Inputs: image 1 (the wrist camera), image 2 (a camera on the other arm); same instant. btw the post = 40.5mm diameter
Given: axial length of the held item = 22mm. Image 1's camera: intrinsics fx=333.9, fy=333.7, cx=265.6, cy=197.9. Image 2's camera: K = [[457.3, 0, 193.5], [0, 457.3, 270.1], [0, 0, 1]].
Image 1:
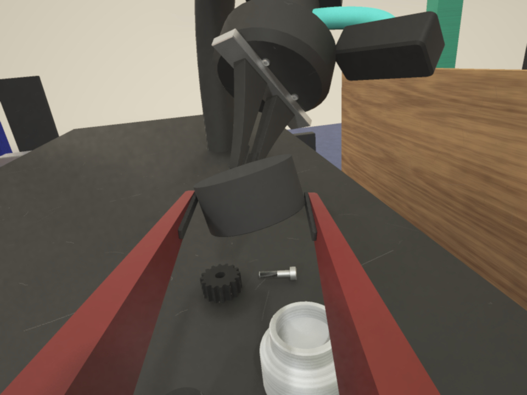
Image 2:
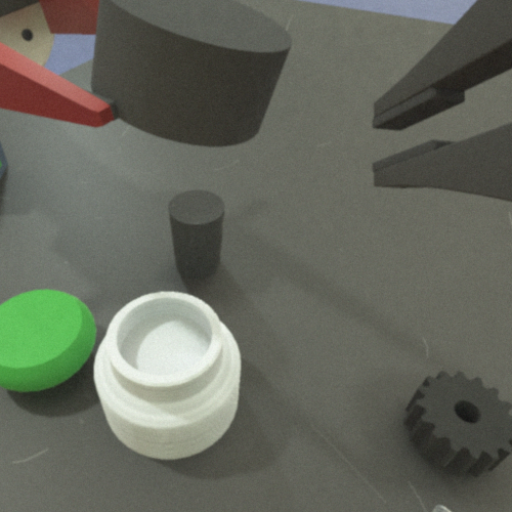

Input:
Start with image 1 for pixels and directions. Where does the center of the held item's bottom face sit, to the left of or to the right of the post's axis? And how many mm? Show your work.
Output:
Lower end at x=257, y=215, post at x=305, y=325
Gap along the axis ≈ 73.7 mm
Pushed straight on, it lands at x=270, y=338
Its miss has a component of 35.4 px to the left
Scale that way ≈ 1.82 px/mm
Offset = 35.4 / 1.82 = 19.5 mm
Final answer: Left, 19.5 mm
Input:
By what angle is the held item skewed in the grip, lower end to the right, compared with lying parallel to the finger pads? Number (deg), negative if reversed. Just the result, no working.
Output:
18
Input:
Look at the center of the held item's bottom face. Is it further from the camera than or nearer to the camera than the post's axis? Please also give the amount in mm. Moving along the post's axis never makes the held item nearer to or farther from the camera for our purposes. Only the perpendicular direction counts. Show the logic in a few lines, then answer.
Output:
Image 1: lower end at x=257, y=215, post at x=305, y=325
Image 2: lower end at x=178, y=101, post at x=164, y=333
Let g be the gap along the axis, d the offset away from image 1's camera, and s the offset to the right in image 1
s ≈ -19.4 mm
In image 1 it looks 46.6 mm out along the axis: 0.72 g + 0.69 d + 0.05 s = 46.6
In image 2 it looks 59.2 mm out along the axis: 0.61 g - 0.64 d - 0.47 s = 59.2
Solving: g = 73.7 mm, d = -8.0 mm
Final answer: Nearer, 8.0 mm
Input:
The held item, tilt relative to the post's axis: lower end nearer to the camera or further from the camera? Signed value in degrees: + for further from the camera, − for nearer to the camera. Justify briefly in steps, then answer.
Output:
Lower end at x=257, y=215
20 mm back along its center line: x=243, y=174
If it were straight, that would be at x=253, y=174
The difference has a component of 2.5 px further from the camera
At about 0.75 px/mm, that's 2.5 / 0.75 = 3.3 mm
Its upper end leans asin(3.3 / 20) = 9° that way, so its lower end points nearer to the camera
Final answer: -9
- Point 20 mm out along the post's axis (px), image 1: x=303, y=296
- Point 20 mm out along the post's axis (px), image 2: x=159, y=294
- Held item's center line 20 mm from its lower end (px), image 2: x=197, y=19
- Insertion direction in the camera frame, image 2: [0.03, 0.71, 0.71]
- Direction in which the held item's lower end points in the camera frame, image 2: [-0.25, 0.71, 0.66]
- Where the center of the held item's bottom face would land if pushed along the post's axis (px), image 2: x=188, y=291
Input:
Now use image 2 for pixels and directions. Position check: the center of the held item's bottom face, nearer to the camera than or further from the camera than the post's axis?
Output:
Further
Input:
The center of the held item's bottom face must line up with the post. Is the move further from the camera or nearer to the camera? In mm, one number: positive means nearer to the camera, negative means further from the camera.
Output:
18.7
